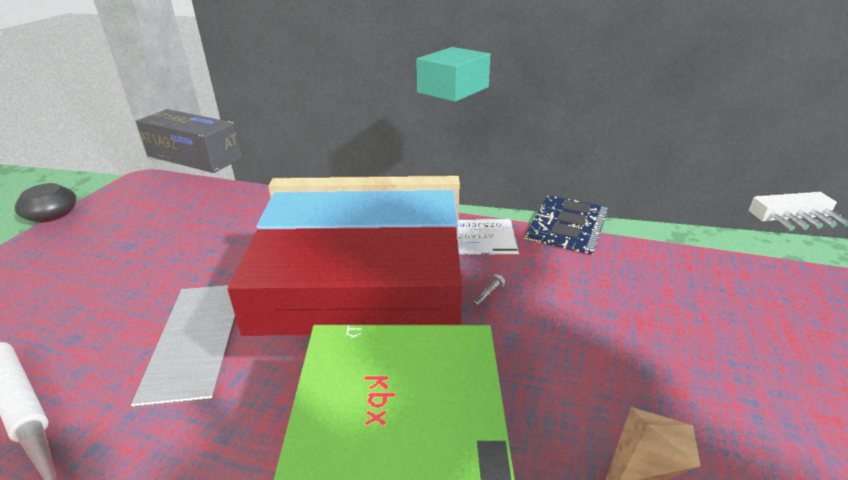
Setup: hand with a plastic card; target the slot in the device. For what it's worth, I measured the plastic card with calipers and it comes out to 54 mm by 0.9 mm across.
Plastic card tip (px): (402, 326)
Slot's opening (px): (358, 309)
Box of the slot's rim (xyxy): [278, 307, 438, 312]
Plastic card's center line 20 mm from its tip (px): (399, 376)
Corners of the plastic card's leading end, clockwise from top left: (318, 325), (485, 325), (485, 327), (318, 327)
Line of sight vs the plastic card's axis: 43°
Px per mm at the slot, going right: 3.1
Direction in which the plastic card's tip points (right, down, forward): [0.00, -0.55, 0.83]
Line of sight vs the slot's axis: 42°
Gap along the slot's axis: 0.0101 m
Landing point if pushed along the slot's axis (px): (403, 304)
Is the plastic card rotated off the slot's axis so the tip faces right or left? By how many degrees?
0°
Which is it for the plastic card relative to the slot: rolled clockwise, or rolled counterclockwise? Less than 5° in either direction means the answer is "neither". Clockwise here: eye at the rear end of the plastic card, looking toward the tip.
neither
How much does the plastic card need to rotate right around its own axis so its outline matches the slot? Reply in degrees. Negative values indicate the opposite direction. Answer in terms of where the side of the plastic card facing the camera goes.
-1
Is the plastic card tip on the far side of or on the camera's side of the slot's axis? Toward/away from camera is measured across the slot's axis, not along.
Camera's side
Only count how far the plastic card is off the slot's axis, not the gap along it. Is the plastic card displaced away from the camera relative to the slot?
No
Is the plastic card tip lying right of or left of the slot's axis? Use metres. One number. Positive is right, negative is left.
+0.0143
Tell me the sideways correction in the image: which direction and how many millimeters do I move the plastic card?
Left, 14.3 mm
